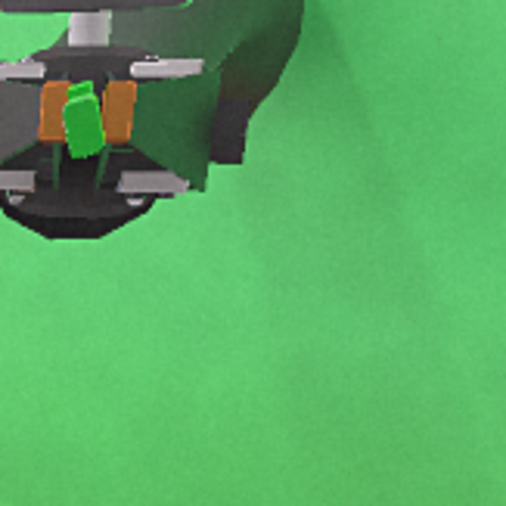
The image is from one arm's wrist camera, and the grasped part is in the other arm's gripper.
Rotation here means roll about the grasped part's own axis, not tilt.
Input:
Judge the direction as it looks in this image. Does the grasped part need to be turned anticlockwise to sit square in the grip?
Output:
no

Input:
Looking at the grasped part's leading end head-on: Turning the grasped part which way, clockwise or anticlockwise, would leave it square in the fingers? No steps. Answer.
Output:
clockwise

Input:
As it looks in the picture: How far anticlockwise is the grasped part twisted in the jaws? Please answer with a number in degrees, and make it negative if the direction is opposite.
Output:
+16

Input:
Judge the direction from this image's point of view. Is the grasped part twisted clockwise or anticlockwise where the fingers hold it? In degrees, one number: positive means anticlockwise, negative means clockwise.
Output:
+16
